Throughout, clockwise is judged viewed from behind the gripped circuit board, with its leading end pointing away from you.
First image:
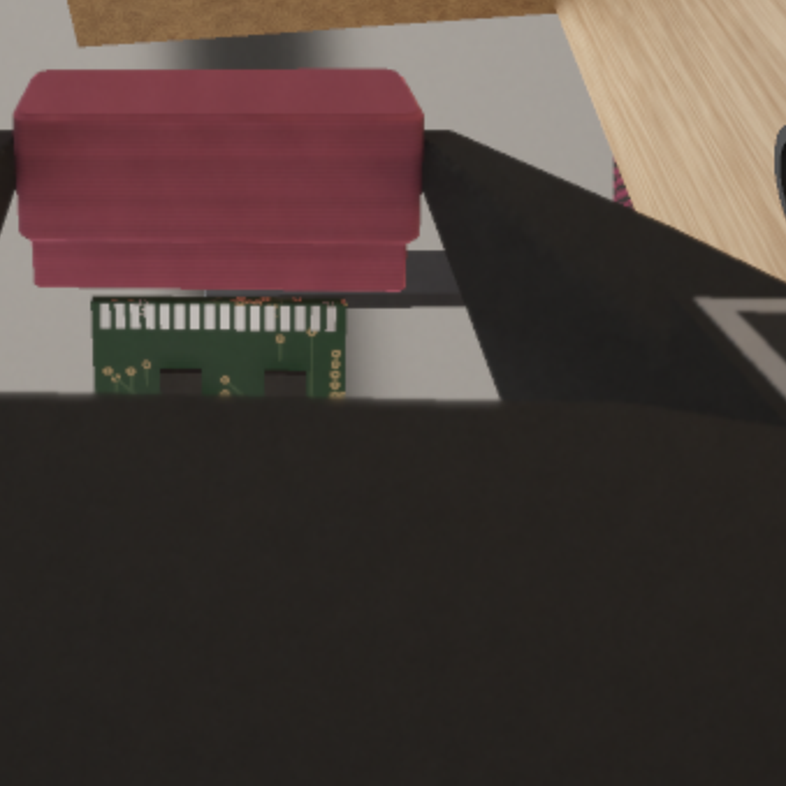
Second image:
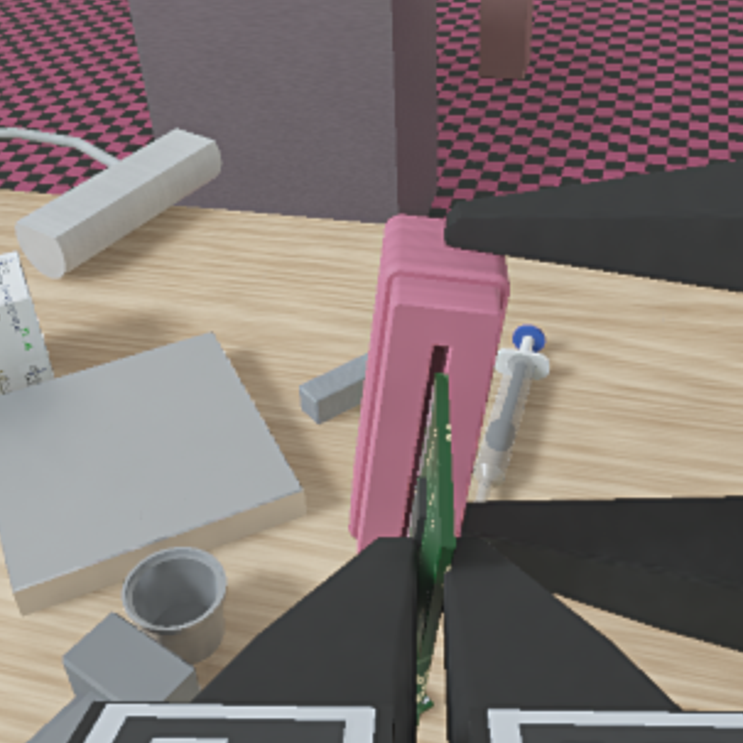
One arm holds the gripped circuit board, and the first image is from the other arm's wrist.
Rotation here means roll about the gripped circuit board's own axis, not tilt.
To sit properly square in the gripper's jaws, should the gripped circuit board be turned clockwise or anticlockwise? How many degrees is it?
9° anticlockwise
